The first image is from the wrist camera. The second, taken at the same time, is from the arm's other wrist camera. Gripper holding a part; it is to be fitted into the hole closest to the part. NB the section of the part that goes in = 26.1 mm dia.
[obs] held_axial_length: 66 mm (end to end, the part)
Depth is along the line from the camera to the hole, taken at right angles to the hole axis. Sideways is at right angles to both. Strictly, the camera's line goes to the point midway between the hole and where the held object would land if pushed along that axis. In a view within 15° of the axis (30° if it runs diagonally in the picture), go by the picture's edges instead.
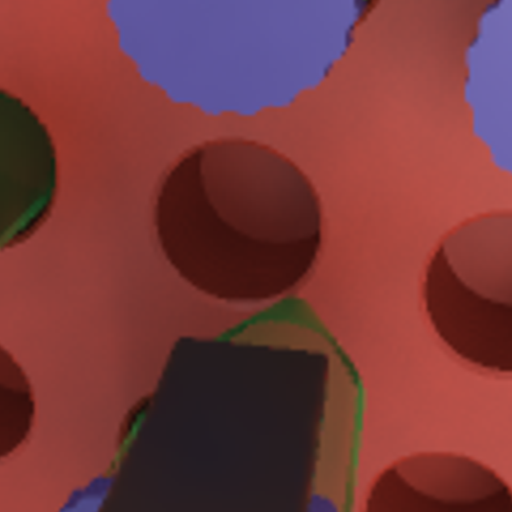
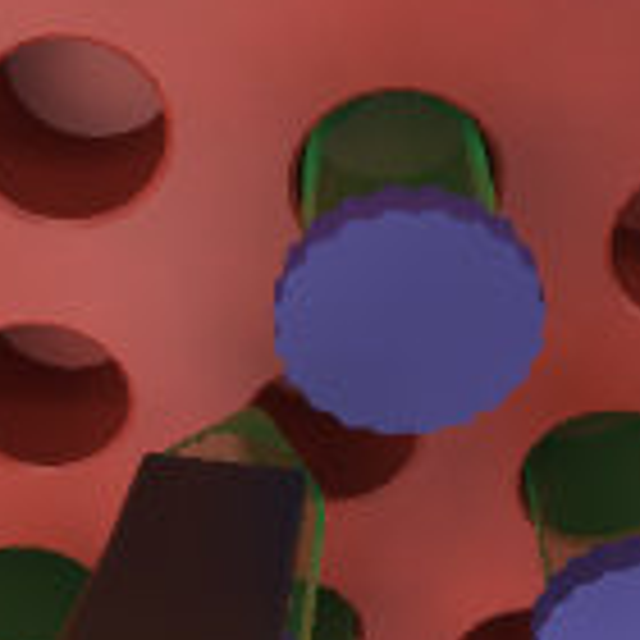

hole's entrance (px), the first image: (235, 226)
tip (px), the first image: (293, 313)
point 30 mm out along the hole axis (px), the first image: (185, 298)
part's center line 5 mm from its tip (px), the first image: (290, 330)
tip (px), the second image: (251, 425)
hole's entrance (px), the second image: (330, 439)
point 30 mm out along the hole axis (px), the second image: (332, 568)
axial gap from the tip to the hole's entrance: 10 mm
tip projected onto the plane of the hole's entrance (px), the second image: (254, 387)
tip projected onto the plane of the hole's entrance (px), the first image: (305, 289)
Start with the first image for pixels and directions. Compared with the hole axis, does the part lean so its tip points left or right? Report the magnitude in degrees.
left, 7.6°
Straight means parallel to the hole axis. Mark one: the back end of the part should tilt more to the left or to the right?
left
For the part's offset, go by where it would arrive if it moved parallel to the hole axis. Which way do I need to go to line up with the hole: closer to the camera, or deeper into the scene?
Closer to the camera.
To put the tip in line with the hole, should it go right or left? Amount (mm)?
left, 16 mm
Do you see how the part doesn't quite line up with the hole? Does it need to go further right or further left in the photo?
It needs to go further left.
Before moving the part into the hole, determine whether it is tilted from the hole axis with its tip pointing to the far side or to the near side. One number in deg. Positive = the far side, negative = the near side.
-3.5
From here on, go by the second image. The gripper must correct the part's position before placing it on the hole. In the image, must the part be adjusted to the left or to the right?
To the right
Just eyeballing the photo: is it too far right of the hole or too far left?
It's too far left.
